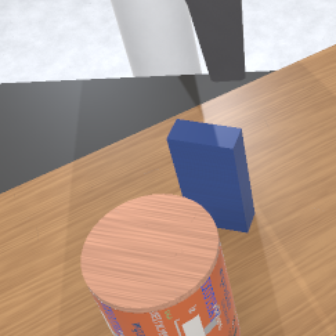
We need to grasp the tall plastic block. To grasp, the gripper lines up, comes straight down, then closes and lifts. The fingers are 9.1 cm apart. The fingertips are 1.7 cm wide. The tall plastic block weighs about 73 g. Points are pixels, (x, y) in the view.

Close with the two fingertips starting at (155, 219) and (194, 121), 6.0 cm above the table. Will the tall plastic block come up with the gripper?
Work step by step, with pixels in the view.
Way in: clear.
The fingers overlap it by 3.5 cm from their tips.
Width at the pads: 1.9 cm
Once gripped, the pads press on it head-on.
Weight: about 73 g
Center of mass: (214, 178), 2.1 cm horizontally from the middle of where it's gripped
The pads can hold that.
Answer: Yes
